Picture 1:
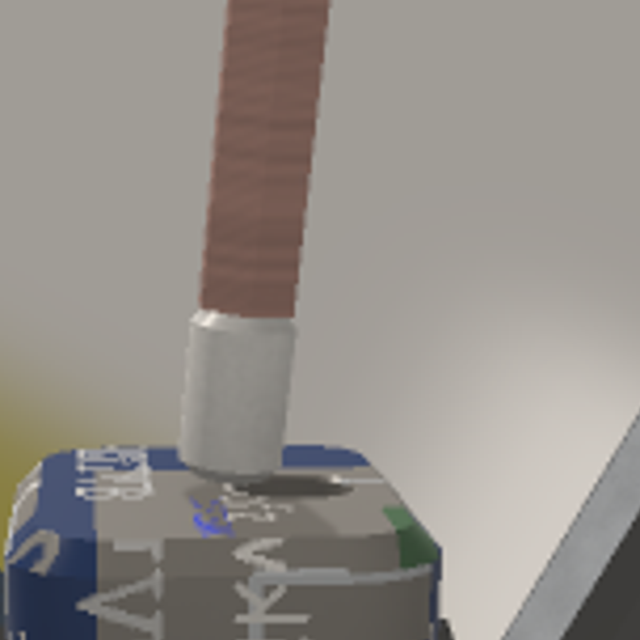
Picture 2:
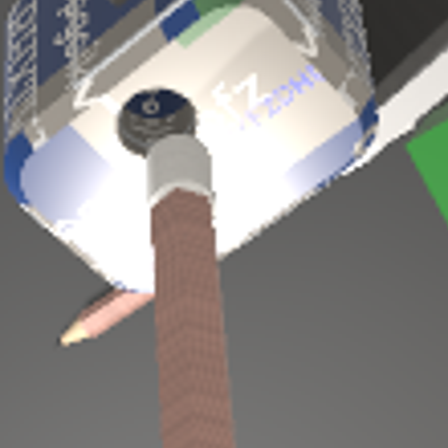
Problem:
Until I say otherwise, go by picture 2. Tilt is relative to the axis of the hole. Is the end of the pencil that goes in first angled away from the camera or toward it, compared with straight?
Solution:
away
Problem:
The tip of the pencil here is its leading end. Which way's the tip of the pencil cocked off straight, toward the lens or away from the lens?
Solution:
Away
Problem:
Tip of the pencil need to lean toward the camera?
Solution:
Yes
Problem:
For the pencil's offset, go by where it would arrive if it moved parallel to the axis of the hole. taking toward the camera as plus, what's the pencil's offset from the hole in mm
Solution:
-4.2 mm
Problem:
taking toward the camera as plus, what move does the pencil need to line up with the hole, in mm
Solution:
+4.2 mm
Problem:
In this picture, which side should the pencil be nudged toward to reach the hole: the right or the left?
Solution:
It should be nudged toward the left.
